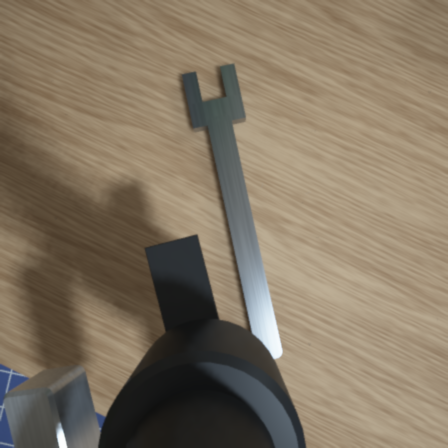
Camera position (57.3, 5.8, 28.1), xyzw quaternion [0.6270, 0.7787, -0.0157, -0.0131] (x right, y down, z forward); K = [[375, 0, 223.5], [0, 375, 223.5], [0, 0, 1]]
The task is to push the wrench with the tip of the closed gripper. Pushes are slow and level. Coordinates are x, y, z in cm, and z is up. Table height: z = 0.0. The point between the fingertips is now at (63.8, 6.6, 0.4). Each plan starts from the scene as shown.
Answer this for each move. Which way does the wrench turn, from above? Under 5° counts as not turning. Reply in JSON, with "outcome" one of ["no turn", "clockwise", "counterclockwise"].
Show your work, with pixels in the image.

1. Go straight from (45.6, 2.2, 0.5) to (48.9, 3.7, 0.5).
Center of mass: (235, 199)
Path: (209, 76) to (219, 122)
The line of the push goes through the center of mass.
That leaves almost no lever to turn it.
Answer: {"outcome": "no turn"}

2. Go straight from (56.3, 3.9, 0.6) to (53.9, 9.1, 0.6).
Center of mass: (235, 199)
Path: (200, 220) to (277, 204)
Looking along the push, its line passes 1.0 cm right of the center of mass.
Pushing on the right turns it counterclockwise.
Answer: {"outcome": "counterclockwise"}
